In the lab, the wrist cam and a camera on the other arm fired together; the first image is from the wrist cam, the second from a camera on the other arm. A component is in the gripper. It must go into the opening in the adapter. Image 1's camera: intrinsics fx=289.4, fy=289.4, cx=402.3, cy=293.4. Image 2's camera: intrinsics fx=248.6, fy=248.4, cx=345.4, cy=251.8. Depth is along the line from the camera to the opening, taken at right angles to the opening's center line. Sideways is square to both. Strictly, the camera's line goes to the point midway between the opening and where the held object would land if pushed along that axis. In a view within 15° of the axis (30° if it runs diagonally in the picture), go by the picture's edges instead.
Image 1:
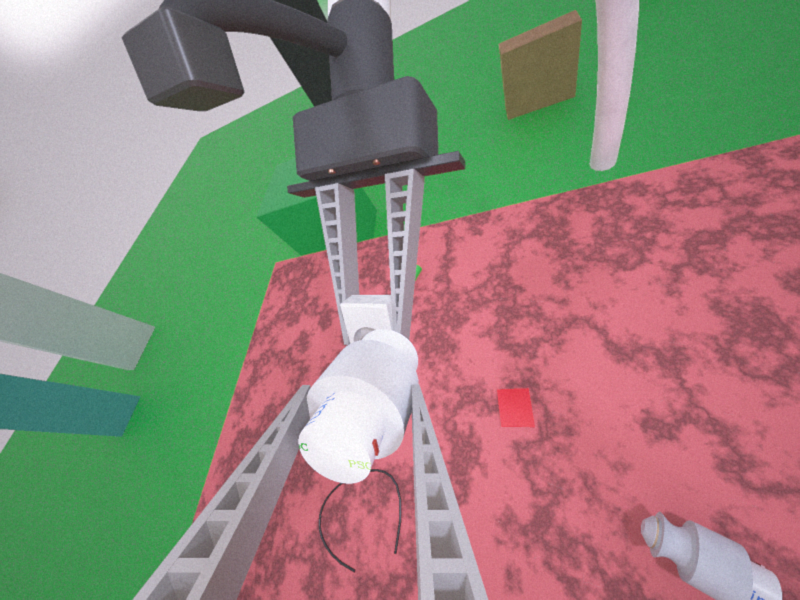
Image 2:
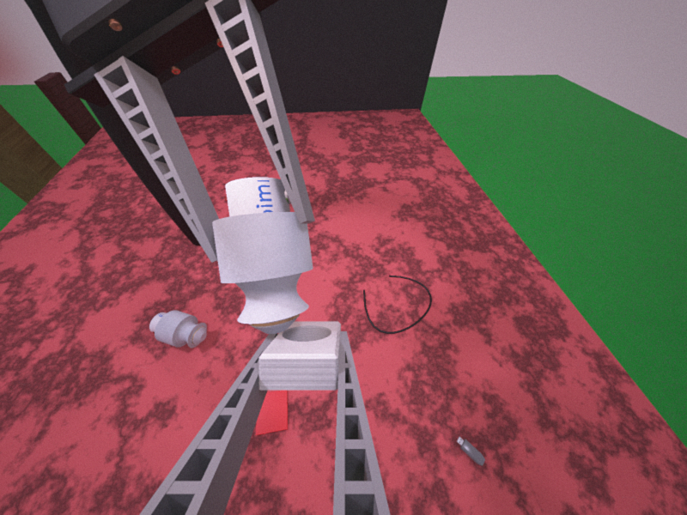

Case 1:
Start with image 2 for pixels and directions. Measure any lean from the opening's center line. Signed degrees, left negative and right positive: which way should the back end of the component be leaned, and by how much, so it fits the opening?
+7°
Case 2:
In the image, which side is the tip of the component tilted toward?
Right
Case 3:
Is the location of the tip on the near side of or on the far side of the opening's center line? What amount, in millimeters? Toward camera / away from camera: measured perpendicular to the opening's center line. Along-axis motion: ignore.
far side, 4.0 mm
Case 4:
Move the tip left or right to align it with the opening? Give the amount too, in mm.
right, 17.3 mm
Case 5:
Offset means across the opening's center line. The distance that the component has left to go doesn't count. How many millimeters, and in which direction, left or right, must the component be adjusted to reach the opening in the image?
17.3 mm, right
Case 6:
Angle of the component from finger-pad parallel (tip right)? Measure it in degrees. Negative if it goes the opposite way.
-15
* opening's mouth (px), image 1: (371, 344)
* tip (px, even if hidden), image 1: (392, 348)
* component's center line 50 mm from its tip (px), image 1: (364, 398)
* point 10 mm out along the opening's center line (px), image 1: (364, 352)
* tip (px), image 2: (276, 329)
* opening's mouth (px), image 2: (307, 332)
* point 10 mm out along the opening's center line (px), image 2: (307, 315)
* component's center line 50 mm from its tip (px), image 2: (265, 245)
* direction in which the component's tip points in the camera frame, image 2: [0.12, 0.99, 0.04]
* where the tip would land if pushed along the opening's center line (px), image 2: (276, 332)
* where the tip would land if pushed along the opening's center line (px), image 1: (393, 346)
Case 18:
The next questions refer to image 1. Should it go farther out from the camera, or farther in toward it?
Farther out from the camera, 11.8 mm.
